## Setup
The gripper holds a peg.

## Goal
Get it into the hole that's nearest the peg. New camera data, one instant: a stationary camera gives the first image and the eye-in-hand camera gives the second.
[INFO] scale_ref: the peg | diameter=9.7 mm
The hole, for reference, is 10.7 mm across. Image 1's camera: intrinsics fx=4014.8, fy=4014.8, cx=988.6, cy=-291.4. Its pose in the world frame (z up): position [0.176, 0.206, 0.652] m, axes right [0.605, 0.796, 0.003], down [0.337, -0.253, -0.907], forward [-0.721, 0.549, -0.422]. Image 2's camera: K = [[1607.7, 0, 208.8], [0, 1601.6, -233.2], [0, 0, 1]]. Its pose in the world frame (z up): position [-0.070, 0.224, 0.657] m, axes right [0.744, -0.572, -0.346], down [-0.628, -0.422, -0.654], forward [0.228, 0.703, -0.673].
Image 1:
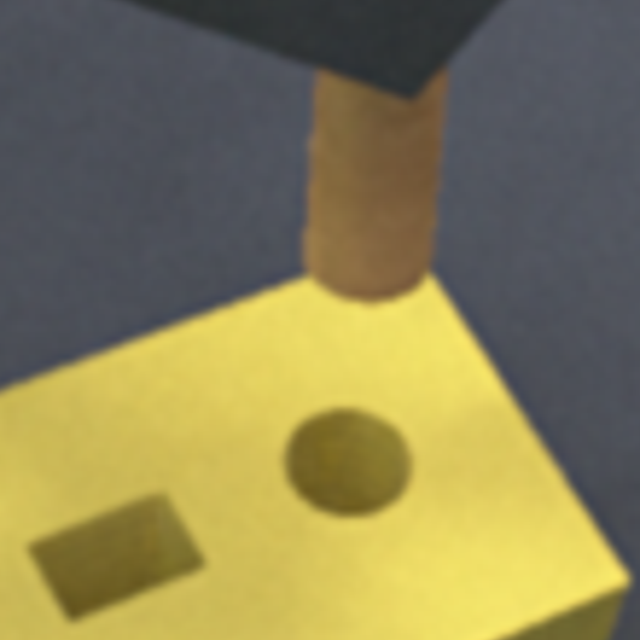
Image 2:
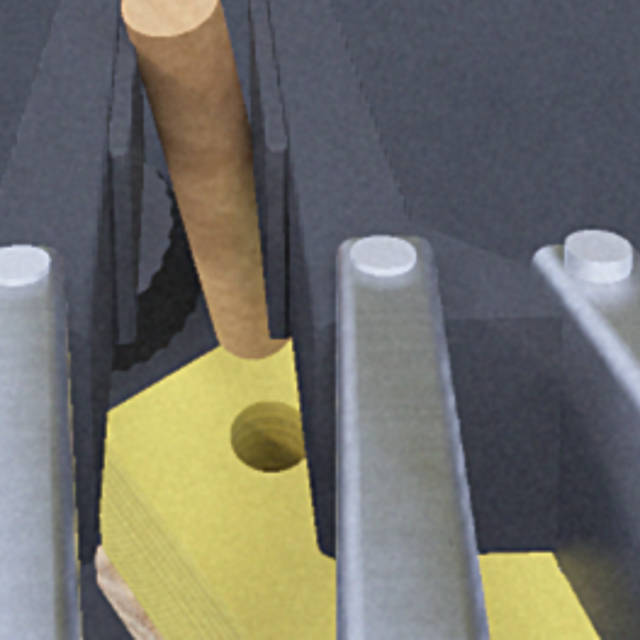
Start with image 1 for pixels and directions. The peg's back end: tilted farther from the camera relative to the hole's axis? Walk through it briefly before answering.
Tip at (368,260)
10 mm back along its center line: (375,164)
If it were straight, that would be at (387,181)
The difference has a component of 15.2 px farther from the camera
At about 10.39 px/mm, that's 15.2 / 10.39 = 1.5 mm
Its back end leans asin(1.5 / 10) = 9° that way, so its tip points closer to the camera
Answer: Yes

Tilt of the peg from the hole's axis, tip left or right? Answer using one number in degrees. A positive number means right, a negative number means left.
+7

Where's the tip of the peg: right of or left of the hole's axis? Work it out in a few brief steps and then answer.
Tip at (368,260), hole at (348,462)
Gap along the axis ≈ 24.3 mm
Pushed straight in, it lands at (325,437)
Its miss has a component of 27.6 px left
Scale that way ≈ 12.34 px/mm
Offset = 27.6 / 12.34 = 2.2 mm
Answer: Left

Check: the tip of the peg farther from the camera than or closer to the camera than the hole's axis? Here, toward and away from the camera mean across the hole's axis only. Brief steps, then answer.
Image 1: tip at (368,260), hole at (348,462)
Image 2: tip at (255,323), hole at (270,436)
Let g be the gap along the axis, d the offset away from image 1's camera, and s the offset to the right in image 1
s ≈ -2.2 mm
In image 1 it looks 15.3 mm out along the axis: 0.57 g + 0.82 d = 15.3
In image 2 it looks -1.9 mm across the axis (right is positive): -1.0 d + 0.04 s = -1.9
Solving: g = 24.2 mm, d = 1.8 mm
Answer: Farther

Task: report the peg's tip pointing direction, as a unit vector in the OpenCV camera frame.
[-0.14, 0.81, 0.57]

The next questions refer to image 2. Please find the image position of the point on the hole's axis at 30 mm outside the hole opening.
(272,276)

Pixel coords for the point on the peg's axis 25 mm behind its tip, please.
(221,194)

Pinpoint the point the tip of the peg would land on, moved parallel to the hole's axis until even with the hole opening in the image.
(255,450)

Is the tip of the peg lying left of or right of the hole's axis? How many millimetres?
1.9 mm left

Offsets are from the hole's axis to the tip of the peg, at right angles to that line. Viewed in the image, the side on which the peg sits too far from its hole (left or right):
Left
